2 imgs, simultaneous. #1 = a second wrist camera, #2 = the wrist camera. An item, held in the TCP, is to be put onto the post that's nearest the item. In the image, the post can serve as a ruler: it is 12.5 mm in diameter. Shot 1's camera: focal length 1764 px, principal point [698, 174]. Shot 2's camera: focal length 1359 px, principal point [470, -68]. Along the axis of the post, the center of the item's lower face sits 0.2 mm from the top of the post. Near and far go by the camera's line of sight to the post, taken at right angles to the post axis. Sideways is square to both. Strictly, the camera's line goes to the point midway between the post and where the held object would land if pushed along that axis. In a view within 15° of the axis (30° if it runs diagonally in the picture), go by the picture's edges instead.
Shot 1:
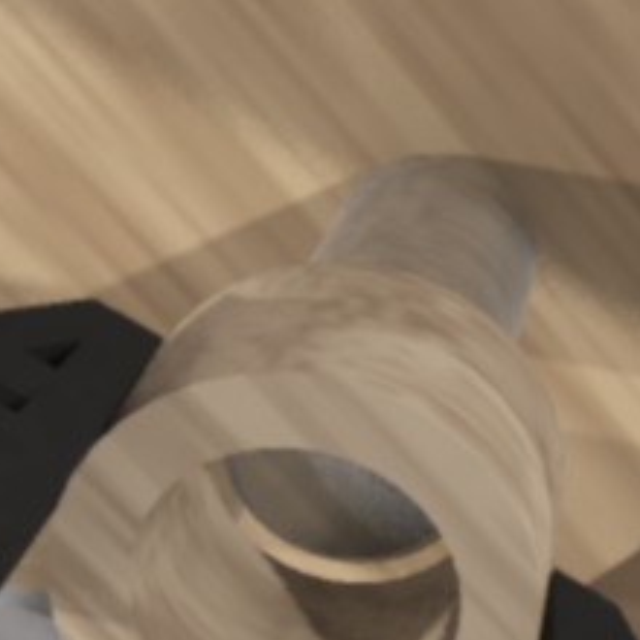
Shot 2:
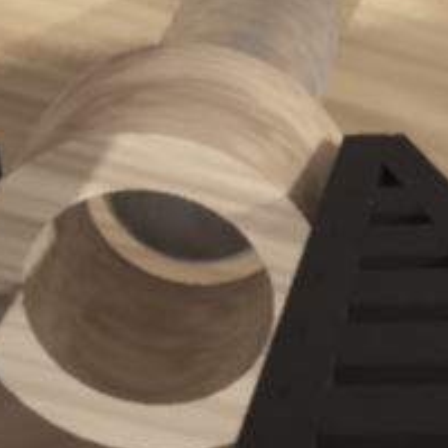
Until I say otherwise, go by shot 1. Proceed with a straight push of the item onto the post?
Yes. It's lined up and straight, so slide it straight on.
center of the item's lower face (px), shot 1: [351, 457]
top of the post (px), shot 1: [349, 458]
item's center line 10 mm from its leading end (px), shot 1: [303, 573]
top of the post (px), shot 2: [194, 185]
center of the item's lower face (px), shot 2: [194, 189]
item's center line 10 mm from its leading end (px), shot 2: [155, 282]
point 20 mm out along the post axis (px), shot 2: [108, 396]
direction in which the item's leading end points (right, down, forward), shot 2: [0.02, -0.34, 0.94]
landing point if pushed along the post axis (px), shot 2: [194, 188]
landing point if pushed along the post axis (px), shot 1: [351, 455]
